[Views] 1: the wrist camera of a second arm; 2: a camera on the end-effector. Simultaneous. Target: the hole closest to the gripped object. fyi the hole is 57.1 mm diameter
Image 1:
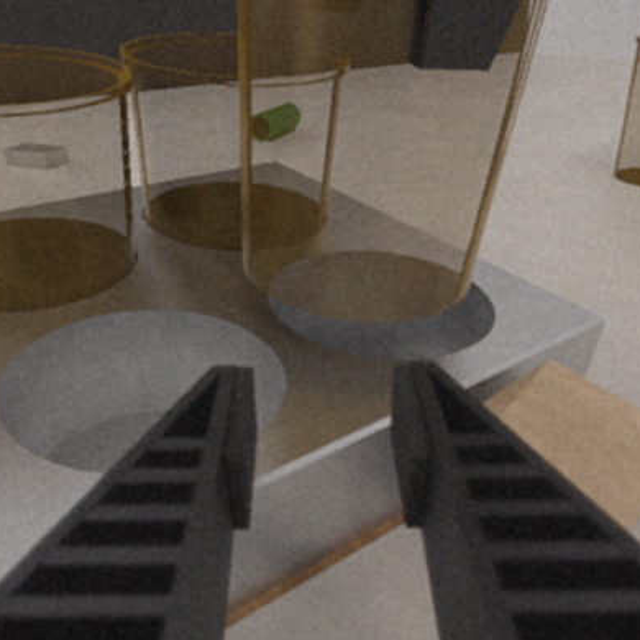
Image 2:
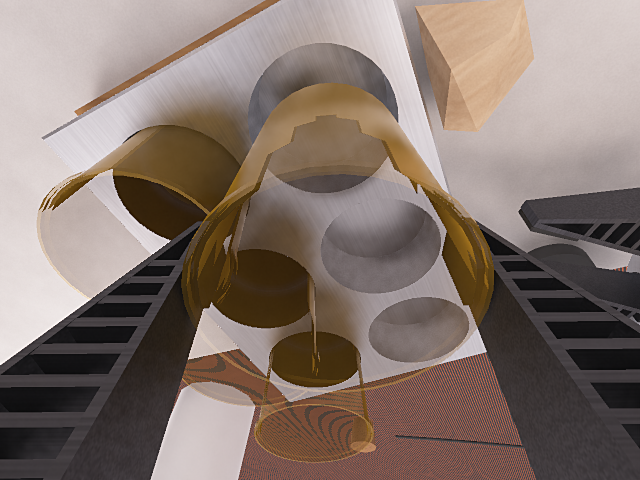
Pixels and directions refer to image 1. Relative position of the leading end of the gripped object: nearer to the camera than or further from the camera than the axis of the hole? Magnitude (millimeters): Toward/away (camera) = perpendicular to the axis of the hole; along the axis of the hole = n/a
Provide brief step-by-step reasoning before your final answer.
Image 1: leading end at x=355, y=266, hole at x=380, y=297
Image 2: leading end at x=330, y=159, hole at x=323, y=127
Let g be the gap along the axis, d the offset away from image 1's camera, and s the offset to the right in image 1
s ≈ -7.1 mm
In image 1 it looks 6.6 mm out along the axis: 0.89 g + 0.46 d + 0.01 s = 6.6
In image 2 it looks 2.4 mm across the axis (right is positive): -0.93 d + 0.38 s = 2.4
Solving: g = 10.3 mm, d = -5.5 mm
Final answer: 5.5 mm nearer

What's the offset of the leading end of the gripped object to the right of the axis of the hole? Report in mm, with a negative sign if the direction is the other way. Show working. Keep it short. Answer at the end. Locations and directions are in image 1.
Leading end at x=355, y=266, hole at x=380, y=297
Gap along the axis ≈ 10.3 mm
Pushed straight in, it lands at x=351, y=304
Its miss has a component of 28.4 px to the left
Scale that way ≈ 4.02 px/mm
Offset = 28.4 / 4.02 = 7.1 mm
Final answer: -7.1

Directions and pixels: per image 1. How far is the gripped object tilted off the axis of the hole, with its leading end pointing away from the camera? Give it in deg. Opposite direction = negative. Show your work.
If it were straight, the gripped object would be seen about 65° from end-on
It's seen about 66° from end-on
Its back end leans 66 - 65 = 1° further from the camera, so its leading end points nearer to the camera
Final answer: -1

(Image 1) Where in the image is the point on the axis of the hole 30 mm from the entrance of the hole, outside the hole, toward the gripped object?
x=397, y=179

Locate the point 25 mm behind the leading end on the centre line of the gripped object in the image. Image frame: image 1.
x=369, y=159

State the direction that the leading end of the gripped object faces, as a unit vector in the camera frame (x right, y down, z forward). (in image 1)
[-0.07, 0.80, 0.59]

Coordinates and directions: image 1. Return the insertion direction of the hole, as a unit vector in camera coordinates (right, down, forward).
[-0.06, 0.80, 0.59]

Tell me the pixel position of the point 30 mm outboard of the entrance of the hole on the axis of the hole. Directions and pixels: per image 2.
x=323, y=159

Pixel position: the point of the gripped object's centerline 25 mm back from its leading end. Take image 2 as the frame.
x=331, y=191

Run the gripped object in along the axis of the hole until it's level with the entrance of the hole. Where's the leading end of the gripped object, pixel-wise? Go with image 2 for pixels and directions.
x=329, y=148

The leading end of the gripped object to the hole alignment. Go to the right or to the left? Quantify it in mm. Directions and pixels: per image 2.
2.2 mm left

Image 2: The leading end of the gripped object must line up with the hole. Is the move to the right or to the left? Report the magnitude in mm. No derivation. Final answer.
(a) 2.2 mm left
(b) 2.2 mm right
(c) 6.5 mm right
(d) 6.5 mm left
a

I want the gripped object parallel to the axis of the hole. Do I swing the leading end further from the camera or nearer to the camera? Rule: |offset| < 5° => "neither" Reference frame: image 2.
neither
